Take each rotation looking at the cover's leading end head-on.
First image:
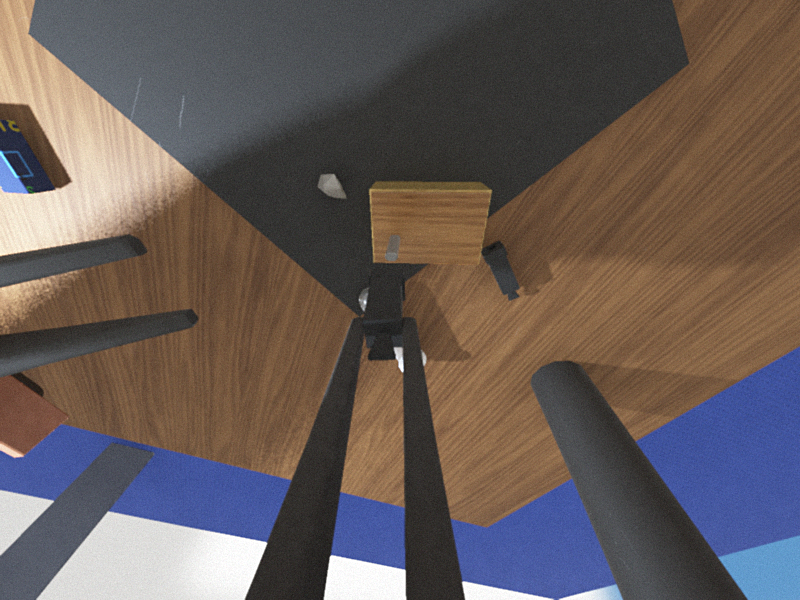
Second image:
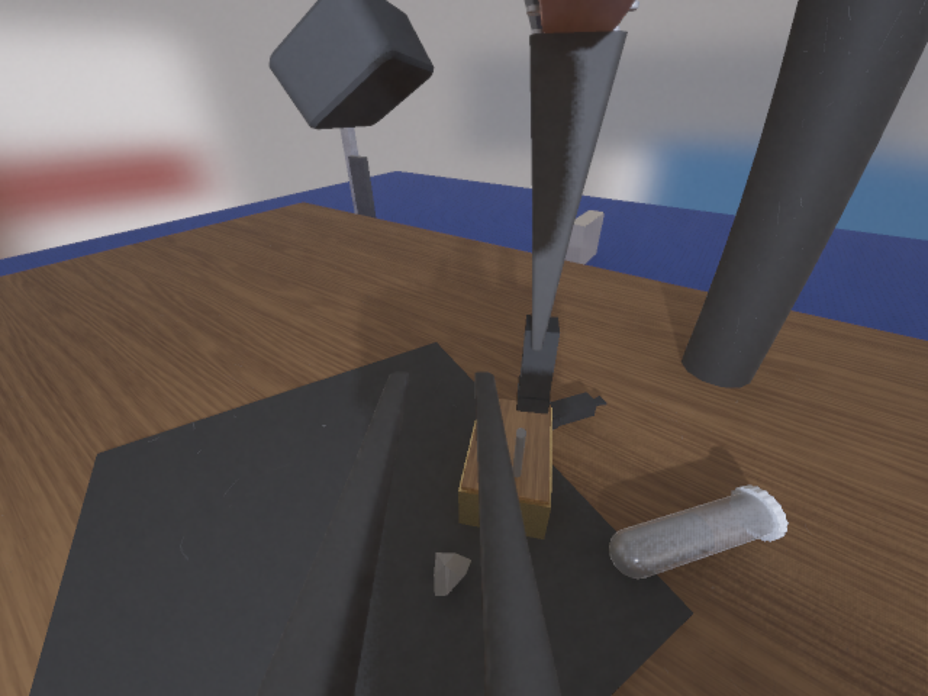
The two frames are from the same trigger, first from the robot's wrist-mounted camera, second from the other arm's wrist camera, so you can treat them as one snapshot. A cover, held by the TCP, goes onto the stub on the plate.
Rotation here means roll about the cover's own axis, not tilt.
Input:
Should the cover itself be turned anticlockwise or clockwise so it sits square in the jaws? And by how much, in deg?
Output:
2° anticlockwise
